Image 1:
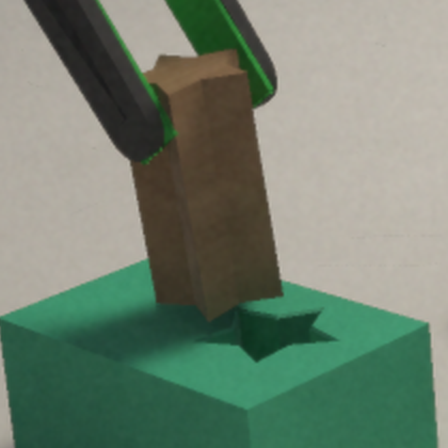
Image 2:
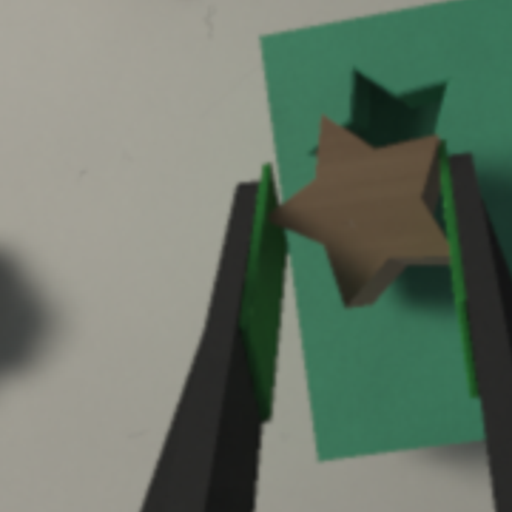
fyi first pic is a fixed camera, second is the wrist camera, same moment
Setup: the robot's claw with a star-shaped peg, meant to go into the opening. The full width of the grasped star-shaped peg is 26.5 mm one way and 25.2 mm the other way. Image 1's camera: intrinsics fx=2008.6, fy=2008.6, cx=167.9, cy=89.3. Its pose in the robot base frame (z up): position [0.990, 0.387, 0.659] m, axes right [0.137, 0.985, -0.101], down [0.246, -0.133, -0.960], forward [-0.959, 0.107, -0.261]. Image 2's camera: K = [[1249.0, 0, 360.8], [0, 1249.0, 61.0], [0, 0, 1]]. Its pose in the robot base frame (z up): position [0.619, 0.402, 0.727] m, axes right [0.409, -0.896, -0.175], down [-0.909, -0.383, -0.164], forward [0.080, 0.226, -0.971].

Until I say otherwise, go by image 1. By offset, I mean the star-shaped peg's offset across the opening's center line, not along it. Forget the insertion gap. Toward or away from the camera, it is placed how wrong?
Too far away from the camera
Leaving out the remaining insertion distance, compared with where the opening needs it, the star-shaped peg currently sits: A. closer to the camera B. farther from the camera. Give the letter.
B
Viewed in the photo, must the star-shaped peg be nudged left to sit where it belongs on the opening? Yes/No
No
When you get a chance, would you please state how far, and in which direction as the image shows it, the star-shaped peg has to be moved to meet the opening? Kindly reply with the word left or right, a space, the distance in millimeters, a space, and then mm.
right 8.2 mm
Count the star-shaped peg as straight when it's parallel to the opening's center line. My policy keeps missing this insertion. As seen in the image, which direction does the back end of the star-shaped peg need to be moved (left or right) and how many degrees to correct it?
Right, 4 degrees
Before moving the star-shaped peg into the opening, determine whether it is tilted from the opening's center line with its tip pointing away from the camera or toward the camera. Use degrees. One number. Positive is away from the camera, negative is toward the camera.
+3
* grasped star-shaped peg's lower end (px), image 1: (224, 290)
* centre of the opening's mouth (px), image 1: (269, 331)
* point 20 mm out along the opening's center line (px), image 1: (260, 235)
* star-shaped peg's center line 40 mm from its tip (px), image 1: (191, 106)
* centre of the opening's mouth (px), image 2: (390, 139)
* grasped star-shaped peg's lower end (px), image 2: (387, 224)
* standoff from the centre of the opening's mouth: 4.6 mm
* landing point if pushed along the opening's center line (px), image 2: (391, 225)
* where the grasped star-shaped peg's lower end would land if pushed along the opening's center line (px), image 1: (226, 311)
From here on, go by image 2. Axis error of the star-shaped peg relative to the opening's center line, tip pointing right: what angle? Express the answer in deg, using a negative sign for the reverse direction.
-5
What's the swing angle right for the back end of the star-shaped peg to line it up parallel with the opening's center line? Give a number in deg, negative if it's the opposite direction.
-5
